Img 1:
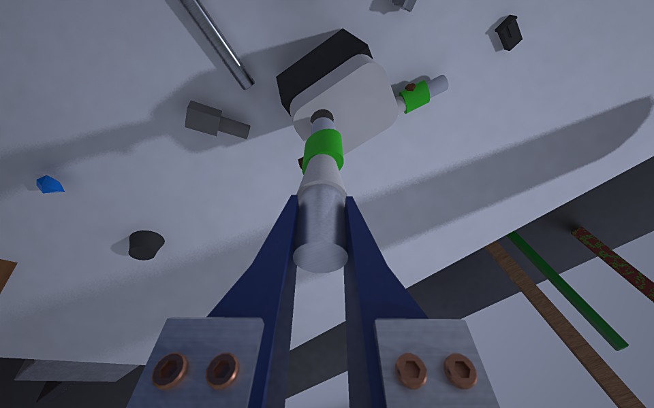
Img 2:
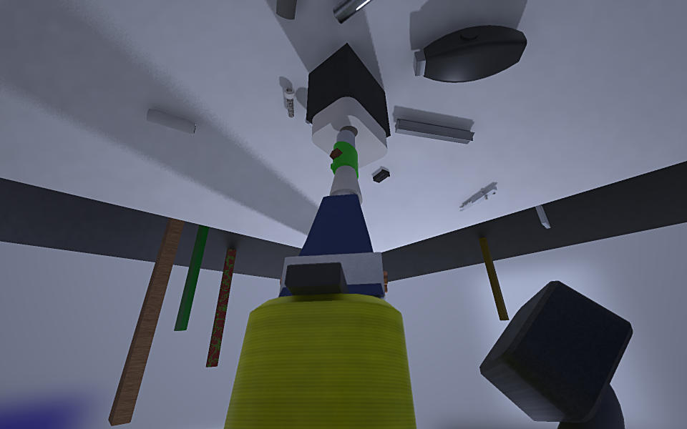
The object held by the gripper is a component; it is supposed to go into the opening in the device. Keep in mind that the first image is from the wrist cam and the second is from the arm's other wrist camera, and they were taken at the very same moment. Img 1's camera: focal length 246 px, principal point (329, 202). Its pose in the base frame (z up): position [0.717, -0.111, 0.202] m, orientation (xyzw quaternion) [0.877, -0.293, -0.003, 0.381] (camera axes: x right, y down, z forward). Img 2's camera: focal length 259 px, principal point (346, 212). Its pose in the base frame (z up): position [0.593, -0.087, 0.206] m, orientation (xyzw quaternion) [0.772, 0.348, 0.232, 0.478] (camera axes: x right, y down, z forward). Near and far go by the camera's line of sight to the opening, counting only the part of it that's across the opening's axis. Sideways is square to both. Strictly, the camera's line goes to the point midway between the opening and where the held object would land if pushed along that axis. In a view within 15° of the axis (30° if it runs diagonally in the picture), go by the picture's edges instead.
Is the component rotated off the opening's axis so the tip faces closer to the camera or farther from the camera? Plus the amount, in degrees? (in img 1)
4.7 degrees farther
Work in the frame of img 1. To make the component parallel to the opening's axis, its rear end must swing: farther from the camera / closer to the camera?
farther
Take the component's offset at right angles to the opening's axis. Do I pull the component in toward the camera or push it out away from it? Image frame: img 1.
Pull it in toward the camera, 1.9 mm.
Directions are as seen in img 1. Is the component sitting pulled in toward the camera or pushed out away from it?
Pushed out away from the camera, 1.9 mm.
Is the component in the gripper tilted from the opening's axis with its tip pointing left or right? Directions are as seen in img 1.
right
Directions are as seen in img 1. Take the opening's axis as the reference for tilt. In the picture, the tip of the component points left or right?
right
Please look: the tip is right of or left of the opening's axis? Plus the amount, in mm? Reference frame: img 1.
1.0 mm left
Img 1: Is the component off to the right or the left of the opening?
It's off to the left.
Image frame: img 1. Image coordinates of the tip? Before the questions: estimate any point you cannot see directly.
(323, 128)
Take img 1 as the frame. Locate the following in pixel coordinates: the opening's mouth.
(322, 120)
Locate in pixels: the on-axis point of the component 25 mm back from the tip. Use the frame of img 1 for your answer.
(322, 152)
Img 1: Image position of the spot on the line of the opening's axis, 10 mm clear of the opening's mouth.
(325, 129)
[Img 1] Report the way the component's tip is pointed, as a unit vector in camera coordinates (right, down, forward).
[-0.01, -0.68, 0.73]
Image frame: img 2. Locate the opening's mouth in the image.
(348, 132)
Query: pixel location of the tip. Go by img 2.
(345, 137)
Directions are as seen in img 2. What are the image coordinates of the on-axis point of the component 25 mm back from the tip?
(345, 160)
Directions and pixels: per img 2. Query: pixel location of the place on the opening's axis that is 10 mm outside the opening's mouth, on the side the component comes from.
(349, 143)
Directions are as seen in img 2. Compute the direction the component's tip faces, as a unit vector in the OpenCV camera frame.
[0.00, -0.79, 0.61]
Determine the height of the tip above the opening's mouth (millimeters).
4.4
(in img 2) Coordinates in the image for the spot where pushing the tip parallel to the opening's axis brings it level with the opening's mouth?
(345, 132)
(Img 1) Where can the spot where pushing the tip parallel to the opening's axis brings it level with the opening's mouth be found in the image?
(321, 124)
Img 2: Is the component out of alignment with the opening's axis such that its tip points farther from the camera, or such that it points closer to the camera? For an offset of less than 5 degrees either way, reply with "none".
farther
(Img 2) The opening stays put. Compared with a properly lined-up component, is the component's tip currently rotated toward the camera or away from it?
The tip is rotated 12.1° away from the camera.
